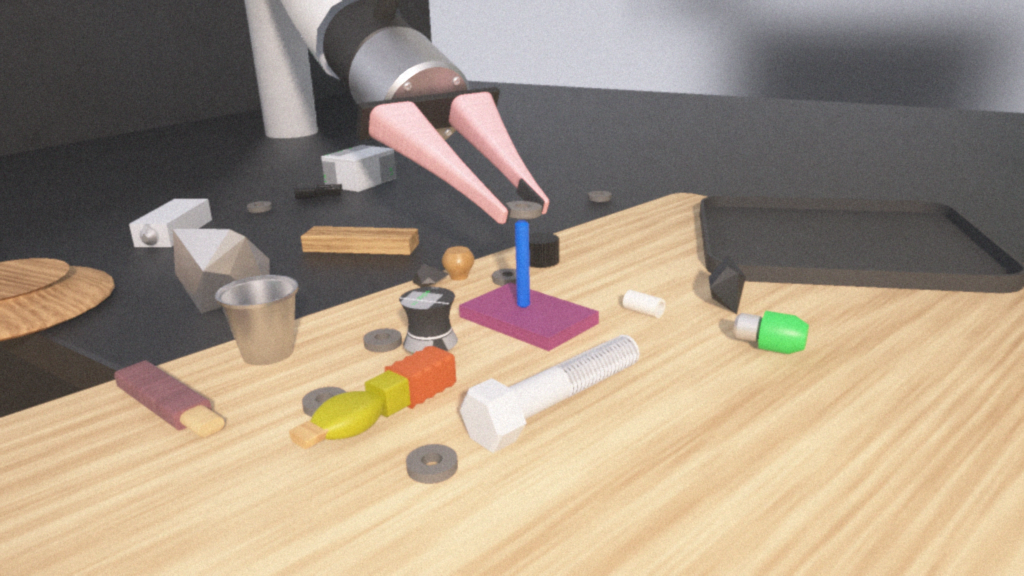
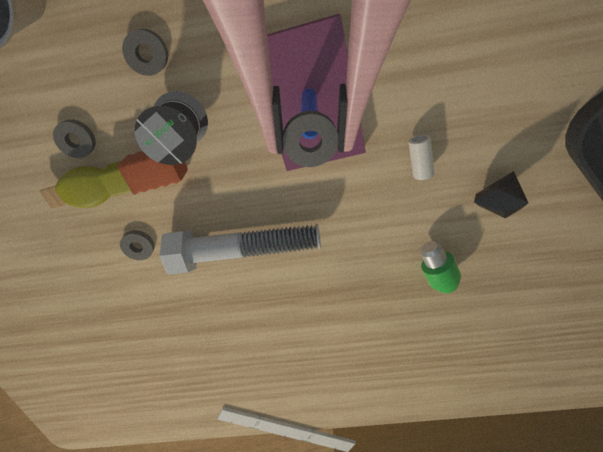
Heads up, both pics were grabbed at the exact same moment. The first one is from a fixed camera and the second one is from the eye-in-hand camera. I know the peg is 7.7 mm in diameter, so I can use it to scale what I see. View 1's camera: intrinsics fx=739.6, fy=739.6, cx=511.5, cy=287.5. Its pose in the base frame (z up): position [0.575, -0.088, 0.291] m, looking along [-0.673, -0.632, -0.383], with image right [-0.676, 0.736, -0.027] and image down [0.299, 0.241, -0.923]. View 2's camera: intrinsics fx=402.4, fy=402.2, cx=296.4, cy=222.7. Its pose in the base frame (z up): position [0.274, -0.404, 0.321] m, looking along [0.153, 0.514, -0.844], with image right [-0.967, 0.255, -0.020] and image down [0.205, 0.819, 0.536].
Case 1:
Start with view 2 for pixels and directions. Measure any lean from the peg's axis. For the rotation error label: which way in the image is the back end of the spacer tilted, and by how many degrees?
Right, 3°
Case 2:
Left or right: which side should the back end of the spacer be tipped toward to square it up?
Left
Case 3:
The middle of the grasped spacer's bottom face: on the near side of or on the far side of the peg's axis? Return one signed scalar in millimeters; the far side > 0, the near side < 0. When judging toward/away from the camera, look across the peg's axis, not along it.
1.0
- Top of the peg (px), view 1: (521, 221)
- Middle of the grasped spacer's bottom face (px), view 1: (522, 214)
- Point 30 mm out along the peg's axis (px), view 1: (520, 167)
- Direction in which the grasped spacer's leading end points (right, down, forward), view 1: [-0.03, 0.93, 0.36]
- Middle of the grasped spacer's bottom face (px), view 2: (309, 137)
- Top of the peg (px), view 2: (309, 130)
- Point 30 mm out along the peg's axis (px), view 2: (310, 162)
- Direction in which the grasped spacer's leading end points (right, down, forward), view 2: [-0.04, -0.54, 0.84]
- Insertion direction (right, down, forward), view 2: [0.02, -0.54, 0.84]
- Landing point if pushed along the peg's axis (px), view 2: (309, 133)
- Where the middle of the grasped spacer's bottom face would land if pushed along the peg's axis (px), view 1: (522, 221)
